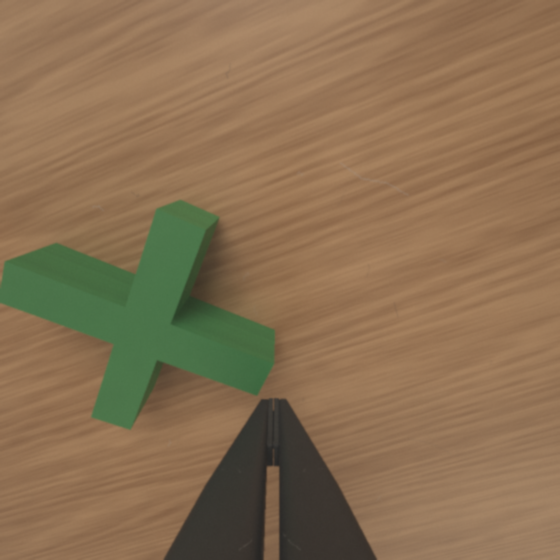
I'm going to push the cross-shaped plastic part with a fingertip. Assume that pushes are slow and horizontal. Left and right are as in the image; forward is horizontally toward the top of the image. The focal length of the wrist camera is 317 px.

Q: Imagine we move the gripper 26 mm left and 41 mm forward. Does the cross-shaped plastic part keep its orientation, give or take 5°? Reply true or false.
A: false

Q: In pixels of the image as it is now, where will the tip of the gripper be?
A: (194, 308)

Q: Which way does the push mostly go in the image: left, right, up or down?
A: up

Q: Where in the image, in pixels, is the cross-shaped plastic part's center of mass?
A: (154, 317)

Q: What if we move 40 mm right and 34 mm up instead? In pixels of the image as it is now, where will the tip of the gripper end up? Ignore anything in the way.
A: (419, 498)

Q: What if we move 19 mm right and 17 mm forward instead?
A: (328, 367)

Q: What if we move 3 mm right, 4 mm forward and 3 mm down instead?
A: (283, 393)
